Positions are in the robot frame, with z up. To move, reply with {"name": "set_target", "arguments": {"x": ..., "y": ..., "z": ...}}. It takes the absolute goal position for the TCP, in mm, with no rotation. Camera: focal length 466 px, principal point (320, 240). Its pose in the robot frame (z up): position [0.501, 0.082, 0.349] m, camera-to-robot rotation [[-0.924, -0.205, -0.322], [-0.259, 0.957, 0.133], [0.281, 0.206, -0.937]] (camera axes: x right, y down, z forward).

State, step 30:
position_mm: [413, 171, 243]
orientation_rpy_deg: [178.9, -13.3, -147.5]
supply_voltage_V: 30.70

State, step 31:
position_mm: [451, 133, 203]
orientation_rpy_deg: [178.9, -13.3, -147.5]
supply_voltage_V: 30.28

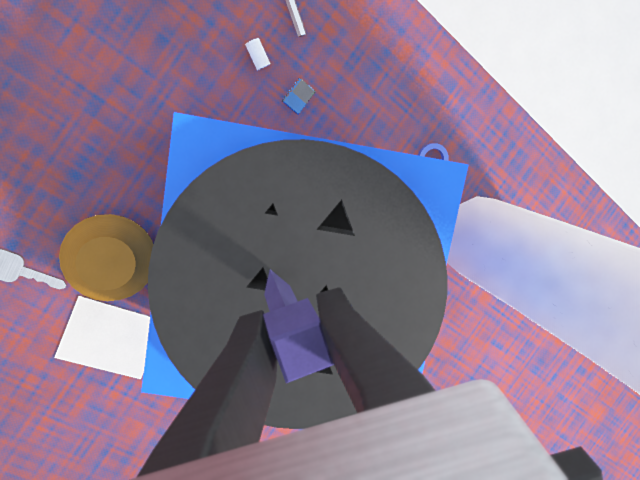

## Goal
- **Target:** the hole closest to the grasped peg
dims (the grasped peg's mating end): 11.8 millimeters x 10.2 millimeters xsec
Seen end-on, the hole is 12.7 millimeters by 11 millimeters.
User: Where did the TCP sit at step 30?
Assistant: [413, 171, 243]

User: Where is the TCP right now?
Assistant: [451, 133, 203]
